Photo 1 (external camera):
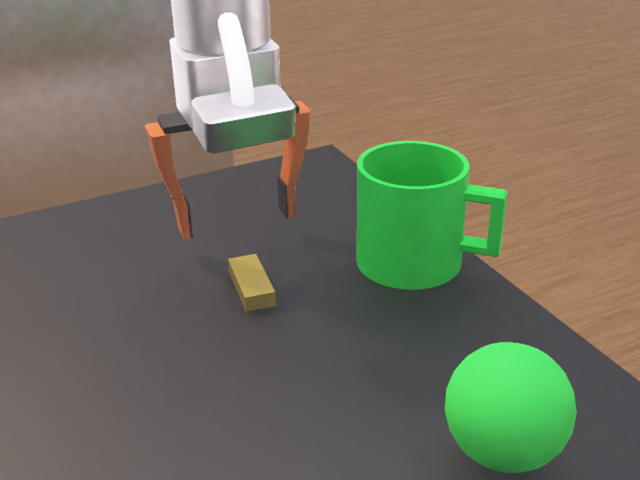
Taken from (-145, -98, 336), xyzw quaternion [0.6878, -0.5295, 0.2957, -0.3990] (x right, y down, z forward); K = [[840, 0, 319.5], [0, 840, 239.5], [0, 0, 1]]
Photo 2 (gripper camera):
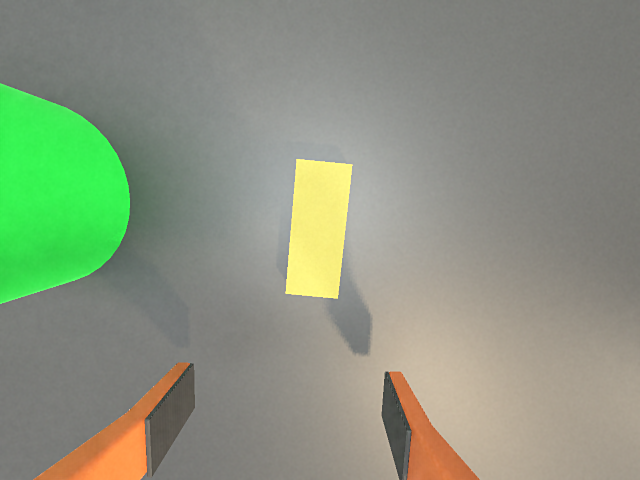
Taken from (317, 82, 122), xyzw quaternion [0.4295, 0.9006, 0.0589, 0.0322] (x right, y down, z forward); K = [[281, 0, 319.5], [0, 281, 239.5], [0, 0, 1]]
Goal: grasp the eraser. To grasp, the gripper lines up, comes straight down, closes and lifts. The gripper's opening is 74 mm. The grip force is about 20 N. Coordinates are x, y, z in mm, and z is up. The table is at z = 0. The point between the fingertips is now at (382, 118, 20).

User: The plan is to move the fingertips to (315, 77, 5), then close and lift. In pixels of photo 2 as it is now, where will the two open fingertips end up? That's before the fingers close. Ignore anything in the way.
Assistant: (225, 185) and (406, 193)

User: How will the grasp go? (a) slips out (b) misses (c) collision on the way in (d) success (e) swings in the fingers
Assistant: d

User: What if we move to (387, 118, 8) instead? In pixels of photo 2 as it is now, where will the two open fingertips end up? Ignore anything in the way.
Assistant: (200, 375) and (368, 382)

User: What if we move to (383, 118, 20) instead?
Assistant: (193, 387) and (380, 395)
